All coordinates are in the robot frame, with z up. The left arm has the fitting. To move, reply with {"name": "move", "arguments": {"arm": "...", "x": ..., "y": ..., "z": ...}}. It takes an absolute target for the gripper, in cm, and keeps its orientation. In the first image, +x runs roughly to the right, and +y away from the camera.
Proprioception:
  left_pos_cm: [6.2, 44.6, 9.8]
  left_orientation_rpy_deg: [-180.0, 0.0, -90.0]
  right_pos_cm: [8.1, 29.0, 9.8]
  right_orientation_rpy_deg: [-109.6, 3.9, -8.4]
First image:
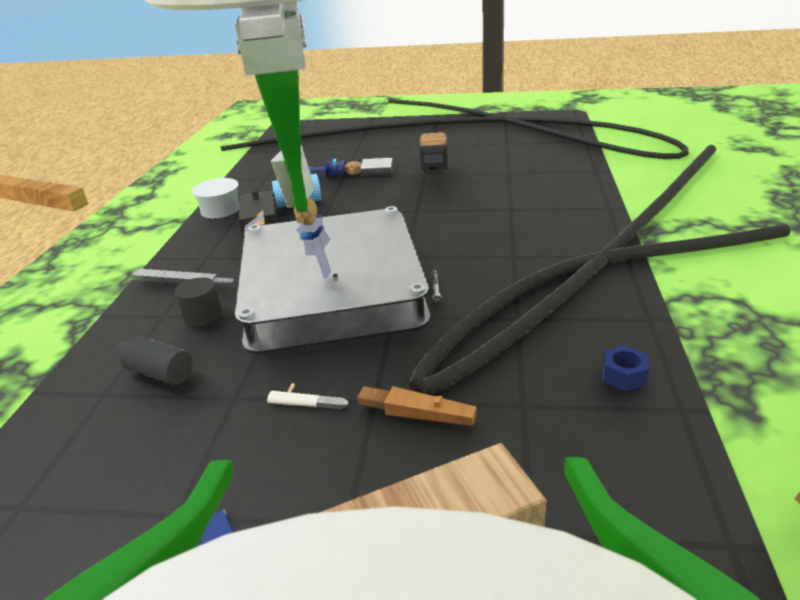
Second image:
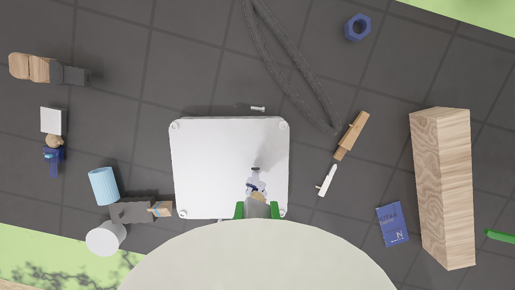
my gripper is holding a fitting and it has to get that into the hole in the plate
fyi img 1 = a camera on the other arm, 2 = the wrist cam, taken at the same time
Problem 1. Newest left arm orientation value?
[-180.0, 0.0, -90.0]
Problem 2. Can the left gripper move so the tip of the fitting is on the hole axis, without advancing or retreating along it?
{"name": "move", "arguments": {"arm": "left", "x": 6.6, "y": 44.6, "z": 9.8}}
